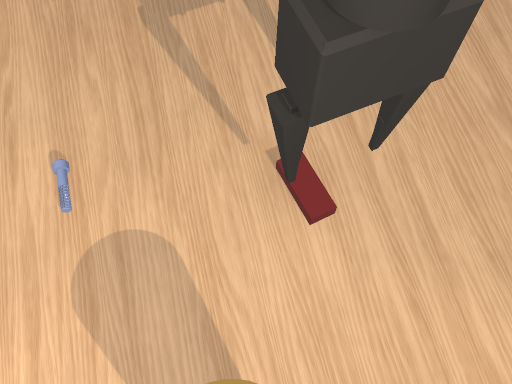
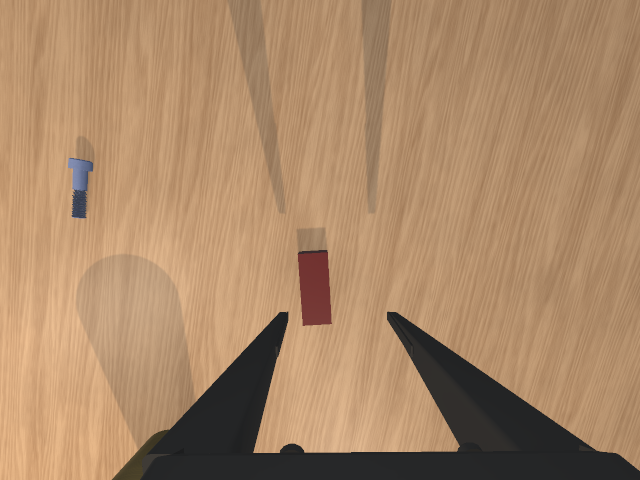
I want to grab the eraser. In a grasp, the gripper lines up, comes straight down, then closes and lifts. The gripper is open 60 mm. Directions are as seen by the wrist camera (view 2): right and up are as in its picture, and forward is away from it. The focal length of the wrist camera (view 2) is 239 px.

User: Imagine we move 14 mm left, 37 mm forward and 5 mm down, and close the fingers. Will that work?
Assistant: Yes.

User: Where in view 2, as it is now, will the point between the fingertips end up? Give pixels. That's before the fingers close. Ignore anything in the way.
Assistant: (315, 306)

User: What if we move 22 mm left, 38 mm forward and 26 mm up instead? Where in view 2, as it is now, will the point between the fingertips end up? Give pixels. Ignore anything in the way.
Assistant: (305, 266)

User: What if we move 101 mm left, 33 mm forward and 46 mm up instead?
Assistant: (199, 239)

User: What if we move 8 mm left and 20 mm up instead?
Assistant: (325, 282)

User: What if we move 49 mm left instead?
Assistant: (257, 315)

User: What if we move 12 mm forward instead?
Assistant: (336, 309)

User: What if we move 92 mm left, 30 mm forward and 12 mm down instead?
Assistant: (210, 319)
